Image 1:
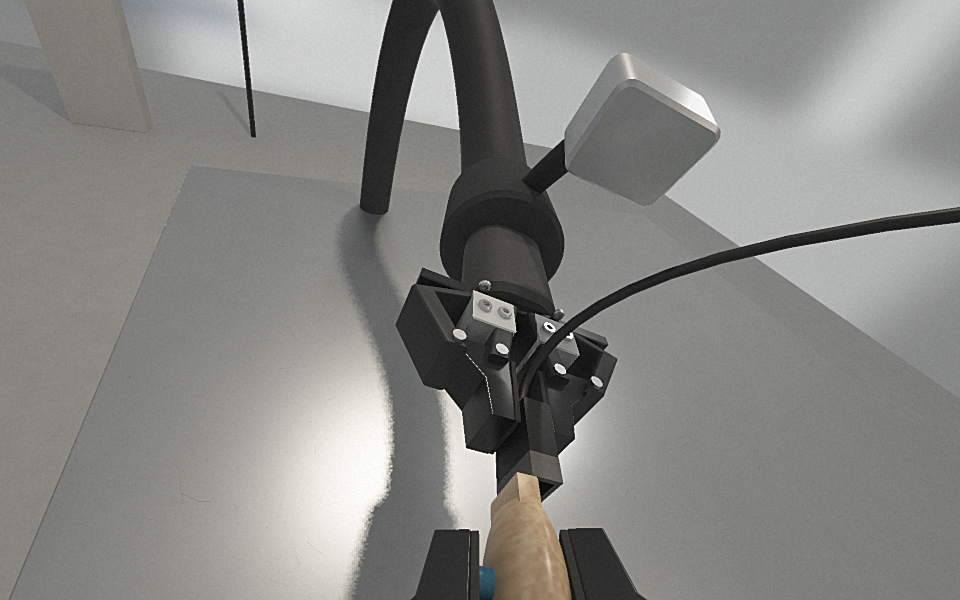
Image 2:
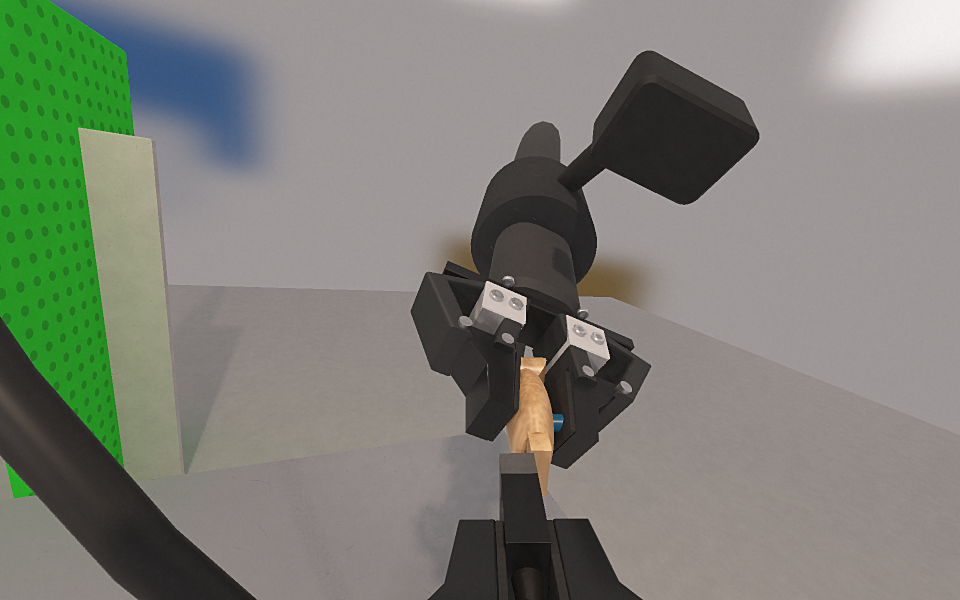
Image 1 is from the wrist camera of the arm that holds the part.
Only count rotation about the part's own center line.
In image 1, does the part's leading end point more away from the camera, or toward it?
Away
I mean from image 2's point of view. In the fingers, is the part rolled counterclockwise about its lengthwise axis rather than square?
Yes
